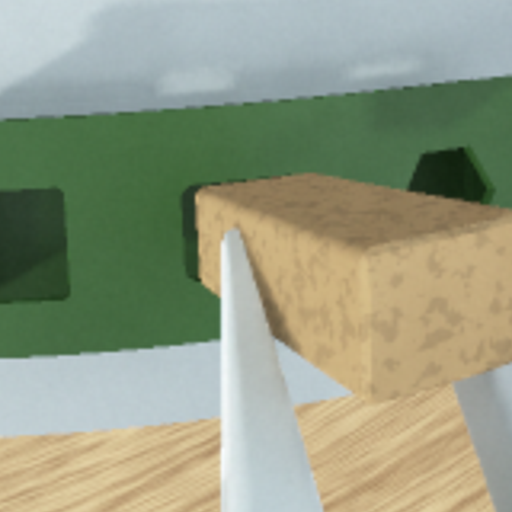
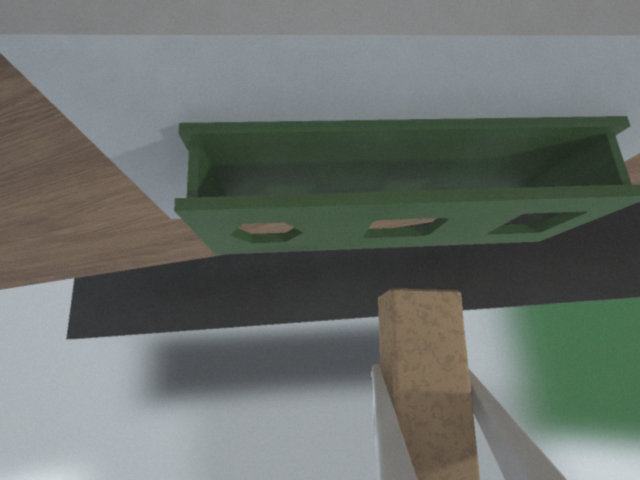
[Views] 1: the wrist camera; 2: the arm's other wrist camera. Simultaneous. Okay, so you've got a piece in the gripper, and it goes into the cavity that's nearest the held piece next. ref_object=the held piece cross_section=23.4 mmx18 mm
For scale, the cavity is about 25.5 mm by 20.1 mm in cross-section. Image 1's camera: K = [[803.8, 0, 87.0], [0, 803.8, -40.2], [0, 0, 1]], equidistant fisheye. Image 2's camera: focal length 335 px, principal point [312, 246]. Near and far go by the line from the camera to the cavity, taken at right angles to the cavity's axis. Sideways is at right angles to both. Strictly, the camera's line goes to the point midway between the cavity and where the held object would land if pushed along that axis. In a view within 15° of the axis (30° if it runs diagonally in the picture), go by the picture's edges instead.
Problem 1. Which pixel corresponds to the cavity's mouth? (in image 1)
[244, 228]
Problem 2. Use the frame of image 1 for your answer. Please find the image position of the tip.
[260, 229]
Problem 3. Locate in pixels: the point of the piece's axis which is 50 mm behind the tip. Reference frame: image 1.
[407, 289]
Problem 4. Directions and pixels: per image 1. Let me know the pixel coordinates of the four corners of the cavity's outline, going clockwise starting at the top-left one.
[180, 186], [300, 173], [305, 267], [185, 282]
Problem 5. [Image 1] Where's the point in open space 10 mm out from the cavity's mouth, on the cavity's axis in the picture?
[257, 235]
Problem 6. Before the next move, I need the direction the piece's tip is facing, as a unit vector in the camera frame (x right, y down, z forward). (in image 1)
[-0.15, 0.16, 0.97]
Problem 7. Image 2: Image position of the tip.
[416, 293]
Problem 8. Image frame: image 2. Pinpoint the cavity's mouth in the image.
[403, 228]
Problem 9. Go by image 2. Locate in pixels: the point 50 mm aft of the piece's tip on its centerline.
[427, 460]
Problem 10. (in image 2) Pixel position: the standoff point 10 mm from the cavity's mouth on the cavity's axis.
[407, 256]
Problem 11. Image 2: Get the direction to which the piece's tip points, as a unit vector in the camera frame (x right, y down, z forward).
[0.03, -0.96, 0.29]
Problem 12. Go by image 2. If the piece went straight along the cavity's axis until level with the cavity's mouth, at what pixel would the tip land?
[408, 231]
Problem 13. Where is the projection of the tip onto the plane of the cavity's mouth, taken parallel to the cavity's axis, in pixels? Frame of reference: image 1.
[230, 214]
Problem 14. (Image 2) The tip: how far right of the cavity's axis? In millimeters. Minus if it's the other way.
+1.5
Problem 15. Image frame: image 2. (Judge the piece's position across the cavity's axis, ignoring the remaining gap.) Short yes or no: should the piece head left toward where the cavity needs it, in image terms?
Yes
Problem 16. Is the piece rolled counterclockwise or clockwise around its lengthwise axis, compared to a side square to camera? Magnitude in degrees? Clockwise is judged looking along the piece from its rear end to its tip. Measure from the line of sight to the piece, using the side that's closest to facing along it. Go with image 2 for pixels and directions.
clockwise, 19 deg
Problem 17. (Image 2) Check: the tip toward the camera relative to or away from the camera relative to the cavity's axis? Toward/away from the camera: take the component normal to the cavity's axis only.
away
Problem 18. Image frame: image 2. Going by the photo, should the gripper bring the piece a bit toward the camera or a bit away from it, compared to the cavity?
A bit toward the camera, 4.1 mm.
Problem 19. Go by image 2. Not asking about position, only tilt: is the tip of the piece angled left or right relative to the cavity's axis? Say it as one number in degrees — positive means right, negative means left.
+4
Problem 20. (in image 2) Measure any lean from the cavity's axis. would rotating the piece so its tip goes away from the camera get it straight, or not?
no
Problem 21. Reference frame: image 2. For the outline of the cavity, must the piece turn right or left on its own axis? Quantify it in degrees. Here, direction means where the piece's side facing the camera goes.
right, 1 deg
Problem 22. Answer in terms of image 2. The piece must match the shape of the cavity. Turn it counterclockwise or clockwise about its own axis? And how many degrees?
clockwise, 1 deg
